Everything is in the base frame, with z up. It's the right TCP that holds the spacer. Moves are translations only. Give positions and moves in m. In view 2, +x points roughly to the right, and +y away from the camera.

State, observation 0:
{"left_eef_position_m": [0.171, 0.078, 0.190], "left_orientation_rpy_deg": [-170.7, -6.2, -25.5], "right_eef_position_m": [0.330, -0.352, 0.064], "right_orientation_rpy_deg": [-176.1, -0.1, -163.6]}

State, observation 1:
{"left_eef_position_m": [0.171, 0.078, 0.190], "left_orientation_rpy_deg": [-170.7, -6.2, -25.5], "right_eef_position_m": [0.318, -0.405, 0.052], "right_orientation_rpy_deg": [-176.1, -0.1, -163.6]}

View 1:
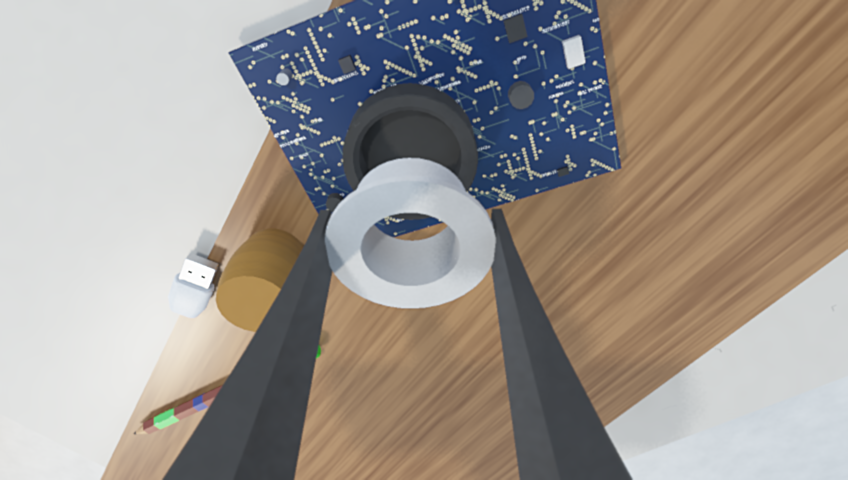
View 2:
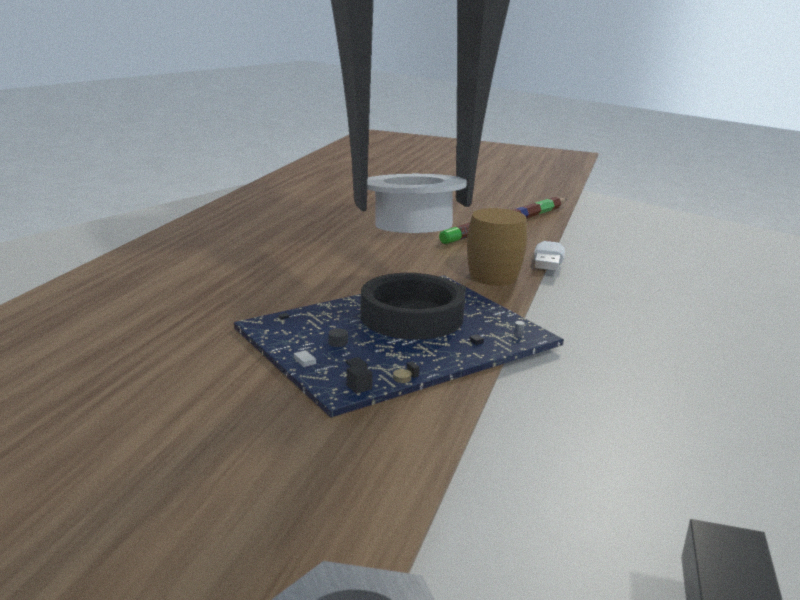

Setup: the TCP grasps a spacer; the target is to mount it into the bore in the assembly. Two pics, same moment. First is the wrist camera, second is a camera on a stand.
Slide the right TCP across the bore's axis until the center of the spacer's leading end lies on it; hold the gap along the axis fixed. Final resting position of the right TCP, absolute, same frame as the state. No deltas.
[0.319, -0.405, 0.052]
